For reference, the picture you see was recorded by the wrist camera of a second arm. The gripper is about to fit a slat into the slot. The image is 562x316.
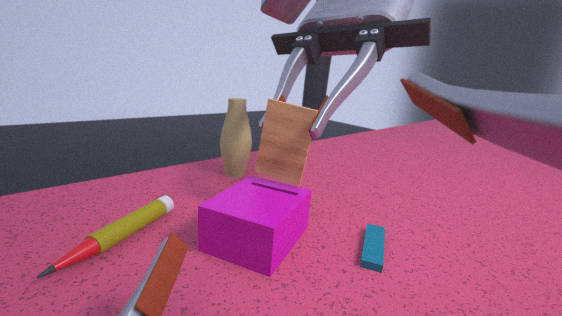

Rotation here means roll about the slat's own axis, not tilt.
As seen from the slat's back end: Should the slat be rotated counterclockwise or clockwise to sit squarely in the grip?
clockwise
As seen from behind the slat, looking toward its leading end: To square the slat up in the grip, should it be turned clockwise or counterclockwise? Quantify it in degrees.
15 degrees clockwise
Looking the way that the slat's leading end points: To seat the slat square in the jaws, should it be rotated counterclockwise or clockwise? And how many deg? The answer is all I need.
15 degrees clockwise
